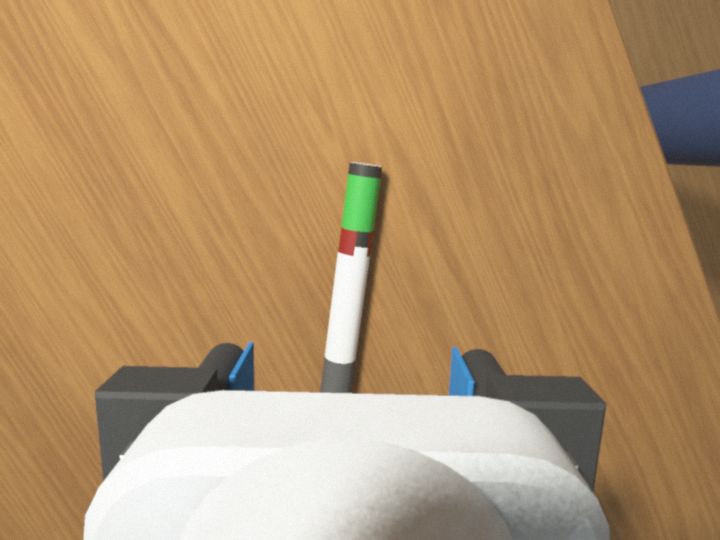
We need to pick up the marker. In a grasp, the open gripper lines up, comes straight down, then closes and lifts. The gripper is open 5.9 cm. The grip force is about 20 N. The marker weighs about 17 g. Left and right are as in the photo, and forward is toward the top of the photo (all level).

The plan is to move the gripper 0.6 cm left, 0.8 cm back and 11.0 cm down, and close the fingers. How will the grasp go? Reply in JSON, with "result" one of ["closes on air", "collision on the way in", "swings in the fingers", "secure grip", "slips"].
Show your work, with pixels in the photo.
Open fingertips: (284, 296) and (399, 299)
Their height above the table: 0.6 cm
Way in: clear.
The fingers overlap it by 1.0 cm from their tips.
Width at the pads: 1.7 cm
Once gripped, the pads press on it head-on.
Weight: about 17 g
Center of mass: (347, 303), 0.2 cm horizontally from the middle of where it's gripped
The pads can hold that.
Answer: {"result": "secure grip"}
